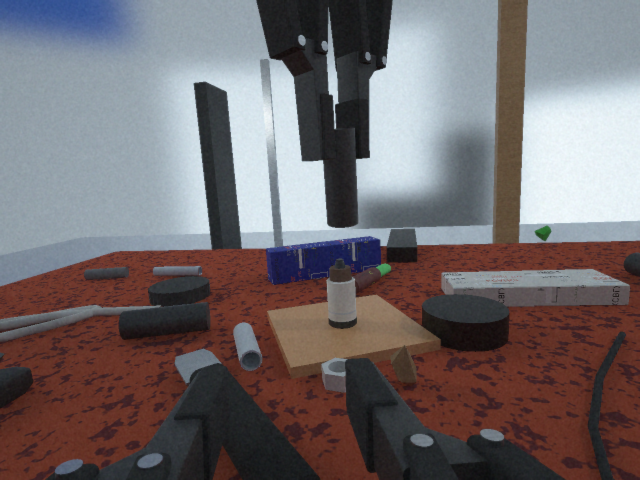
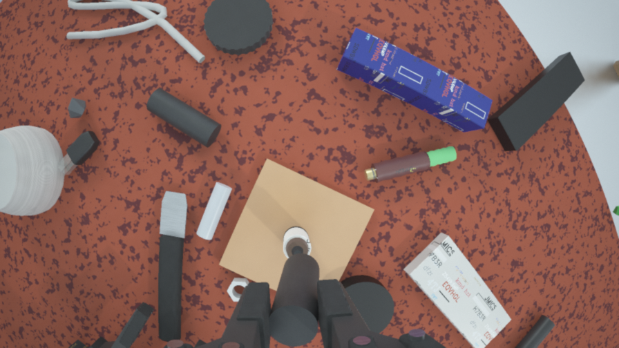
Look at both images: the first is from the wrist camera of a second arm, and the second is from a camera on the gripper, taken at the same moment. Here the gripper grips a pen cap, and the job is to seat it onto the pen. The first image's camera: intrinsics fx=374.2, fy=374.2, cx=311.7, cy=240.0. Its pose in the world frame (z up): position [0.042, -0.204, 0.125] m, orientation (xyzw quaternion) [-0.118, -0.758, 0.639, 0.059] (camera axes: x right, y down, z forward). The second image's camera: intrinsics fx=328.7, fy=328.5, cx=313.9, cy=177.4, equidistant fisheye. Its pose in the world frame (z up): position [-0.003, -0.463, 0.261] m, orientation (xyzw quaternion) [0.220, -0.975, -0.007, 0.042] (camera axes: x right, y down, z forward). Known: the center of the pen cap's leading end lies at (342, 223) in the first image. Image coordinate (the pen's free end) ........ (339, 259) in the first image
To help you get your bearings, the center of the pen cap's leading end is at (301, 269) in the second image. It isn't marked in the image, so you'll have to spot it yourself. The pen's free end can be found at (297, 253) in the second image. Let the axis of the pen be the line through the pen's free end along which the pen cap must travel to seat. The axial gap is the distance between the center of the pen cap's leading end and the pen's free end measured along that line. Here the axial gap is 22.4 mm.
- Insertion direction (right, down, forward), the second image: [-0.08, -0.03, 1.00]
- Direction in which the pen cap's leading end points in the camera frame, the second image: [0.02, -0.13, 0.99]
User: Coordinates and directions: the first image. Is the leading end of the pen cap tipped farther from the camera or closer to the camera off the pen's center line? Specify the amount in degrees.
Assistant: 8.0 degrees farther
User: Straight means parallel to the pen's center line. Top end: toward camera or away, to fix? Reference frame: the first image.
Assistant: away
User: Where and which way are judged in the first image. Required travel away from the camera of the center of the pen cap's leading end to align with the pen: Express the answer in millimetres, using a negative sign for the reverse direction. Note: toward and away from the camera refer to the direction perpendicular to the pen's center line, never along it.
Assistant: +1.2
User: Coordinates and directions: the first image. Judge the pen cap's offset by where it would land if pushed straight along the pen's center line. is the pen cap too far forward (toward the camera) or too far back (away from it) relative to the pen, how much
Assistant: too far forward, 1.2 mm
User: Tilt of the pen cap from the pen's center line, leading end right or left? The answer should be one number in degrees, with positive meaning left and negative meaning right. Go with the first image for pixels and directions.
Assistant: -0.4
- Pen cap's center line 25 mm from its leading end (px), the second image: (298, 291)
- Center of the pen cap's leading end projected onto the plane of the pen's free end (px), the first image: (344, 259)
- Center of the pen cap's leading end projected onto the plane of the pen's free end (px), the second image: (299, 258)
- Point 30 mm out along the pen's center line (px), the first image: (337, 211)
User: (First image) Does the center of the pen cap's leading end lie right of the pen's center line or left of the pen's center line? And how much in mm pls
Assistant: 3.0 mm right
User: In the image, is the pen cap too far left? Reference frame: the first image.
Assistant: No
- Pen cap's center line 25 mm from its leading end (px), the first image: (340, 182)
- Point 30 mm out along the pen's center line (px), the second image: (299, 268)
